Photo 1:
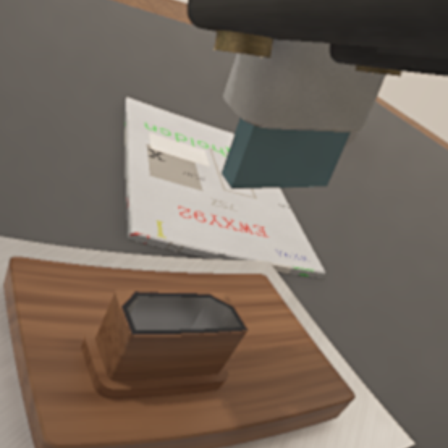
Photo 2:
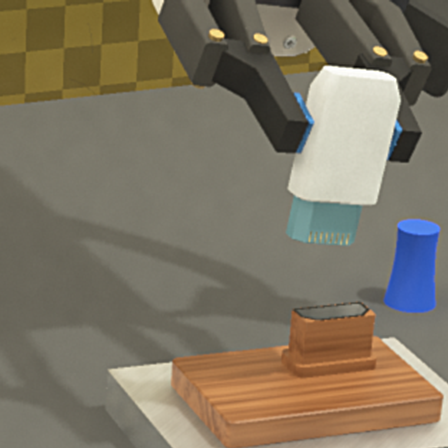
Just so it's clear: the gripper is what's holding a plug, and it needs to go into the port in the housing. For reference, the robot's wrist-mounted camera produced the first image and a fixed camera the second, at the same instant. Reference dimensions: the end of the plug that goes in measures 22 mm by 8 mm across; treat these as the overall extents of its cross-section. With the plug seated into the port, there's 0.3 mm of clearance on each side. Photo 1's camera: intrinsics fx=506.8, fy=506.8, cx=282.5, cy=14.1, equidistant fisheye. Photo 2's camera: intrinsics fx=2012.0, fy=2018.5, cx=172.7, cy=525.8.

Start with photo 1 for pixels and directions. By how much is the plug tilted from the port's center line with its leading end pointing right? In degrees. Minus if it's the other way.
+6
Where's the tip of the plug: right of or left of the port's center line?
Right
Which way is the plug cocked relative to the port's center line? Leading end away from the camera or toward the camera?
Away
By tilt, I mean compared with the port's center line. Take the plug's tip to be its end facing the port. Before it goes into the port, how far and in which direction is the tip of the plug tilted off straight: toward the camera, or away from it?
6° away from the camera
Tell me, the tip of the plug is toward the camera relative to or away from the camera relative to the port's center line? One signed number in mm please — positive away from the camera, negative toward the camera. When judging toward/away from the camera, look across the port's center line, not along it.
+14
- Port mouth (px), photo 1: [183, 312]
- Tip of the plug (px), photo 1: [272, 177]
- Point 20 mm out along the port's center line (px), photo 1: [223, 238]
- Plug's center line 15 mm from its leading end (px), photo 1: [298, 110]
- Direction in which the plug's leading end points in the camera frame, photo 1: [-0.32, 0.93, 0.19]
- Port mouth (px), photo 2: [333, 311]
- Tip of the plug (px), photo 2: [322, 240]
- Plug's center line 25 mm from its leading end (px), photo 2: [339, 163]
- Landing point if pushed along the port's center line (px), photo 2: [313, 325]
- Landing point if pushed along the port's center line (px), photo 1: [214, 282]
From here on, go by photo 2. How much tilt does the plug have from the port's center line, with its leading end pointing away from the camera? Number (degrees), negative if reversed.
-4
